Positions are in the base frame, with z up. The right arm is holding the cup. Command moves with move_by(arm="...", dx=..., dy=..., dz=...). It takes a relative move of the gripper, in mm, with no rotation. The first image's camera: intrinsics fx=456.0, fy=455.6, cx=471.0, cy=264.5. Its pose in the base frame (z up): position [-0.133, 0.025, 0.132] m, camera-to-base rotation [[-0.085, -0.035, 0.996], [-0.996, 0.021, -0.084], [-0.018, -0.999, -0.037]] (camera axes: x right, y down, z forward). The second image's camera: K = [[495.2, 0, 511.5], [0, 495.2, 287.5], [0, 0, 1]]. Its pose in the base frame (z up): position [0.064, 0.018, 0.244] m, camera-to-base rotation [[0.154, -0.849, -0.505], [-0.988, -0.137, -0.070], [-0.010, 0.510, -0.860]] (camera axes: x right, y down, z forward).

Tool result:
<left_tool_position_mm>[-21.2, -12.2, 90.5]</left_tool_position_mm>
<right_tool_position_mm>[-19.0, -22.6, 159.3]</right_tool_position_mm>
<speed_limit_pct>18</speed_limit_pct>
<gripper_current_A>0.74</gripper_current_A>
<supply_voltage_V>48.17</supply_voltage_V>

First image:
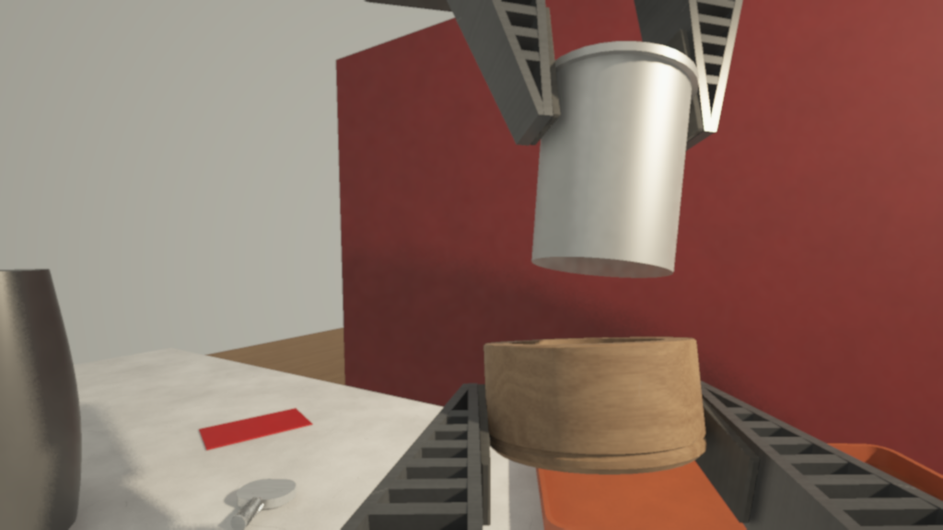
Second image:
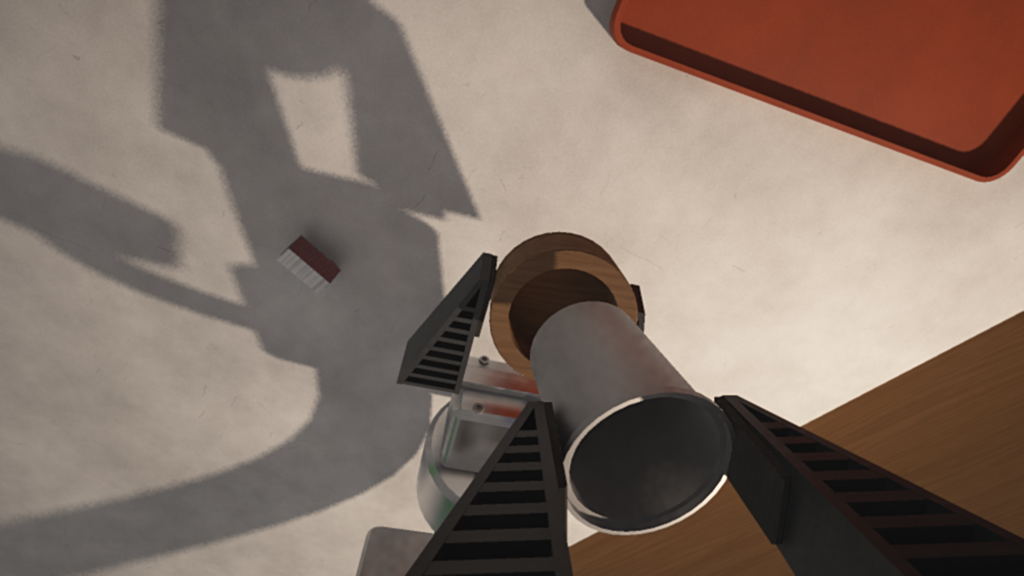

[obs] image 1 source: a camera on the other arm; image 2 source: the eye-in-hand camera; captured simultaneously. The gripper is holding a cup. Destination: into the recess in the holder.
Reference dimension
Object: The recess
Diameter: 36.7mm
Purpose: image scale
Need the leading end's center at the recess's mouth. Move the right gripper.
move_by(arm="right", dx=-1.8, dy=4.7, dz=-17.6)
